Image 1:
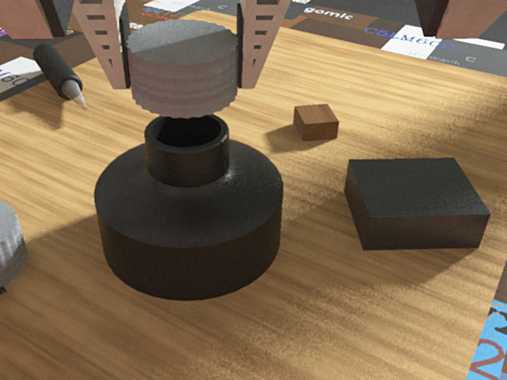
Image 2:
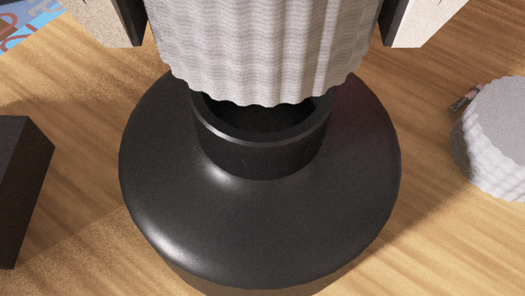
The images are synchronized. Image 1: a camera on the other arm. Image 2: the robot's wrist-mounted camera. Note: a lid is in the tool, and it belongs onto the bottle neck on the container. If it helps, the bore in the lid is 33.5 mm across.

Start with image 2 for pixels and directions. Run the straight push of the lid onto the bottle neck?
Yes. It's lined up and straight, so guide it straight on.

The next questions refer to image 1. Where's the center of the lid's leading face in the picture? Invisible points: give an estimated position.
(184, 91)

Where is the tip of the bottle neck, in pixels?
(186, 129)

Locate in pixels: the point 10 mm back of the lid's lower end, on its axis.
(183, 65)

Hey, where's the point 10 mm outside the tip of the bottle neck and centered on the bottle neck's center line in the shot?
(185, 105)

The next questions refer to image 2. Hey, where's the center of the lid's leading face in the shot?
(262, 22)

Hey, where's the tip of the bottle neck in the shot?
(262, 81)

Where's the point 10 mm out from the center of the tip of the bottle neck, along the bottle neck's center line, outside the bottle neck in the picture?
(263, 46)

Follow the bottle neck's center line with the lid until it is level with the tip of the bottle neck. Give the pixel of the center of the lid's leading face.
(261, 81)

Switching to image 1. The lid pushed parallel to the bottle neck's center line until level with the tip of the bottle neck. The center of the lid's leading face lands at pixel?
(187, 129)

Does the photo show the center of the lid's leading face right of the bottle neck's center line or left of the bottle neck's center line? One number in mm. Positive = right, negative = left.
0.2
